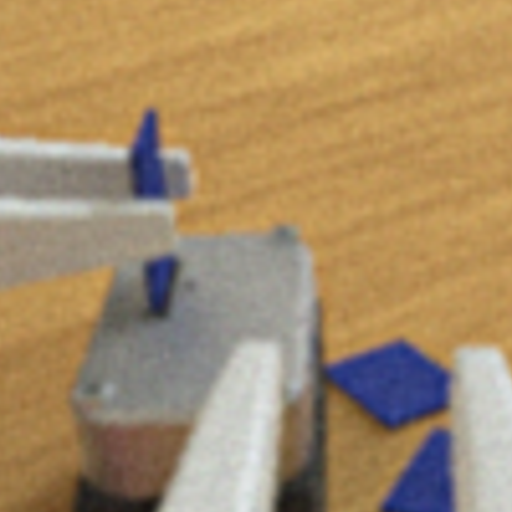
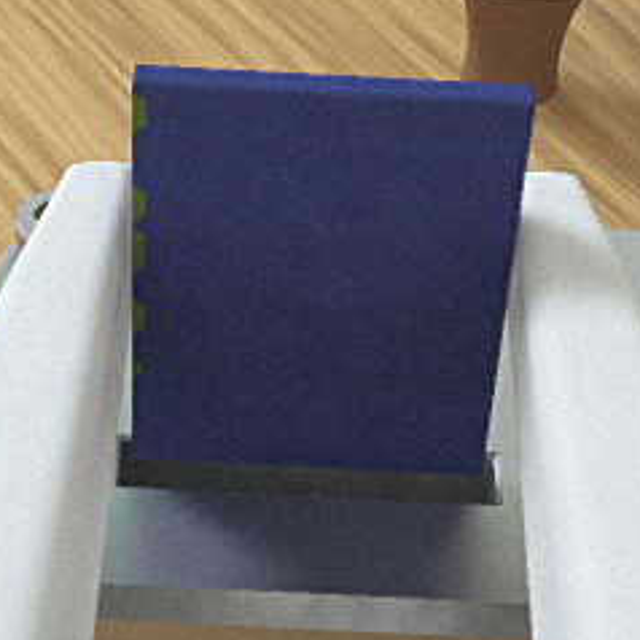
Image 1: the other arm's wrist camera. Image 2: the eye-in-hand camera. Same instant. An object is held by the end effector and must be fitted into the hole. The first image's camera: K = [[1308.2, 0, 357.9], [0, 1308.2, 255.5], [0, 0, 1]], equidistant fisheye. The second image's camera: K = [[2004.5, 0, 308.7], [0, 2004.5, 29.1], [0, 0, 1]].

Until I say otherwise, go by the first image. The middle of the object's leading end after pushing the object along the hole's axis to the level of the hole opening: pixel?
(163, 287)
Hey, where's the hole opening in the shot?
(163, 287)
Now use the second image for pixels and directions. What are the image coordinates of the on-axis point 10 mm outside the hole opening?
(314, 364)
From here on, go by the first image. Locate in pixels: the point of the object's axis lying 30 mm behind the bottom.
(143, 139)
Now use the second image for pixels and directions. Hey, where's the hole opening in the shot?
(307, 469)
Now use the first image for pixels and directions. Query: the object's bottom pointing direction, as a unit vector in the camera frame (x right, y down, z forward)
[0.06, 0.90, 0.43]
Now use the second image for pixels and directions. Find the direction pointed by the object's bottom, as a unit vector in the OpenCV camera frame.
[-0.05, 0.82, 0.57]
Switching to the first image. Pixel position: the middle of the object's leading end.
(162, 282)
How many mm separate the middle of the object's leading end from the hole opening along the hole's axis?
1.1 mm
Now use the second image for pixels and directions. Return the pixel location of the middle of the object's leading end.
(307, 458)
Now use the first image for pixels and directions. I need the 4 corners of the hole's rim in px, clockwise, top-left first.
(161, 259), (181, 258), (165, 318), (143, 319)
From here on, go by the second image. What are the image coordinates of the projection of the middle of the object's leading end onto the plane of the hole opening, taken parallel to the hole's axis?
(306, 469)
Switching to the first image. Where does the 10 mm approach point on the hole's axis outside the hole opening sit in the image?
(156, 241)
